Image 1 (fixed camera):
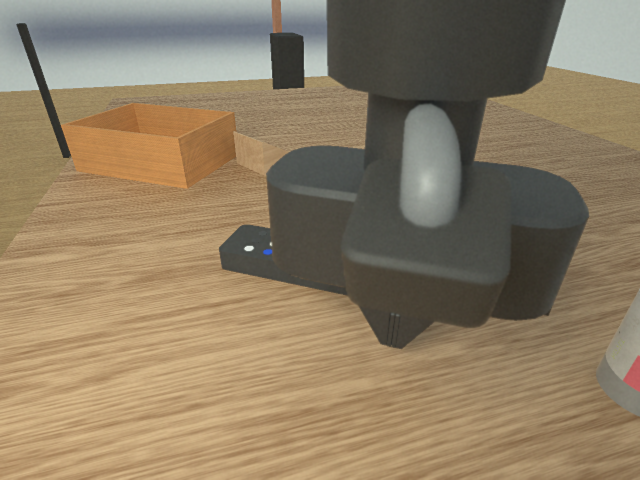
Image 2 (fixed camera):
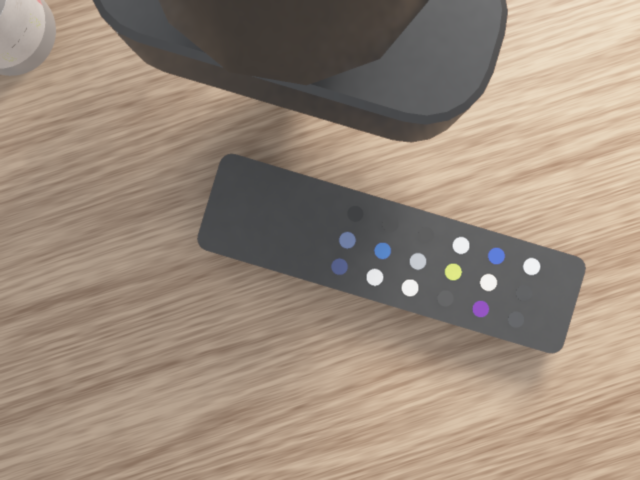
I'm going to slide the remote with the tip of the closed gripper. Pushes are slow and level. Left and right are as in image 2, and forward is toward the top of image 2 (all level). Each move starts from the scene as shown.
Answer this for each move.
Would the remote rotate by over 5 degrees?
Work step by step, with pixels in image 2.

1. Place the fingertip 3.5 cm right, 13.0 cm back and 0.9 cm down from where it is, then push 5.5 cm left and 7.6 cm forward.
Center of mass: (389, 253)
Path: (382, 357) to (260, 187)
Looking along the push, its line passes 3.0 cm left of the center of mass.
Pushing on the left turns it clockwise.
Answer: Yes.

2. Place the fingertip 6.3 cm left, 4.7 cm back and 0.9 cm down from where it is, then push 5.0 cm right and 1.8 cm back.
Center of mass: (389, 253)
Path: (164, 173) to (275, 213)
The line of the push goes through the center of mass.
That leaves almost no lever to turn it.
Answer: No.

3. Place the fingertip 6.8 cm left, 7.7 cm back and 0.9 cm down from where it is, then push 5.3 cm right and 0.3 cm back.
Center of mass: (389, 253)
Path: (153, 239) to (271, 246)
The line of the push goes through the center of mass.
That leaves almost no lever to turn it.
Answer: No.

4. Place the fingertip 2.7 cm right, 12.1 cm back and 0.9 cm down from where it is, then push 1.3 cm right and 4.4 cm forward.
Center of mass: (389, 253)
Path: (364, 336) to (393, 238)
The line of the push goes through the center of mass.
That leaves almost no lever to turn it.
Answer: No.

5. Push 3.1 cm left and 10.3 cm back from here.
Center of mass: (389, 253)
Path: (303, 64) to (233, 297)
Looking along the push, its line passes 6.1 cm right of the center of mass.
Pushing on the right turns it counterclockwise.
Answer: Yes.
